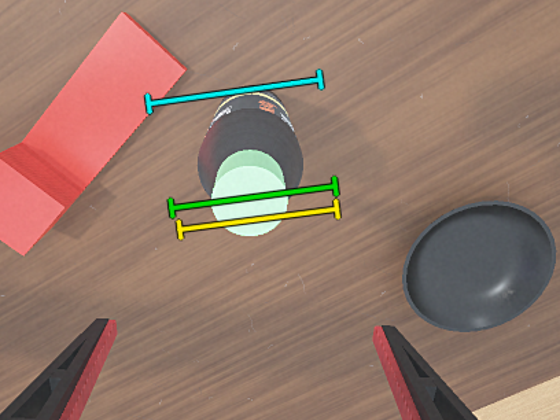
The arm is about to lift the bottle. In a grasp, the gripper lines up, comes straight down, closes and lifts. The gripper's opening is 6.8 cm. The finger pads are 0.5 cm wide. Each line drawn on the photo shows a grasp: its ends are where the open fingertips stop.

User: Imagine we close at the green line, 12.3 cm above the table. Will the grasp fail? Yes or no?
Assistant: No
